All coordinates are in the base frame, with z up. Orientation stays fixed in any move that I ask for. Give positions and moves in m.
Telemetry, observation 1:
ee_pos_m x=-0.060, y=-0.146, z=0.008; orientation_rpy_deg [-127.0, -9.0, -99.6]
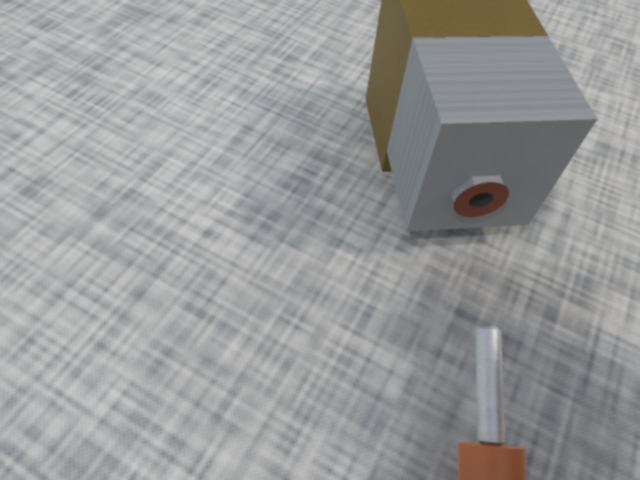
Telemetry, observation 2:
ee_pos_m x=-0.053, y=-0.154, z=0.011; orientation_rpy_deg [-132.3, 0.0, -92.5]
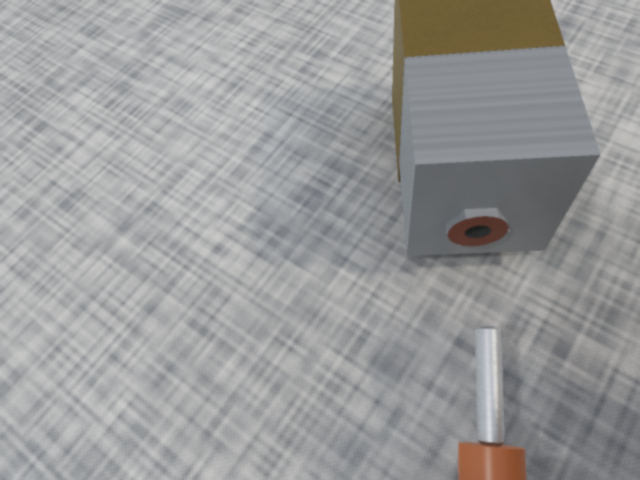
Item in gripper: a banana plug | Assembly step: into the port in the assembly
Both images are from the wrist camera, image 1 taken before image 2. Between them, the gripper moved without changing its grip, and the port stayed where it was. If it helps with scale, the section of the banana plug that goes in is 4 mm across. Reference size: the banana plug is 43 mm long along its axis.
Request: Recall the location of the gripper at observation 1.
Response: x=-0.060, y=-0.146, z=0.008
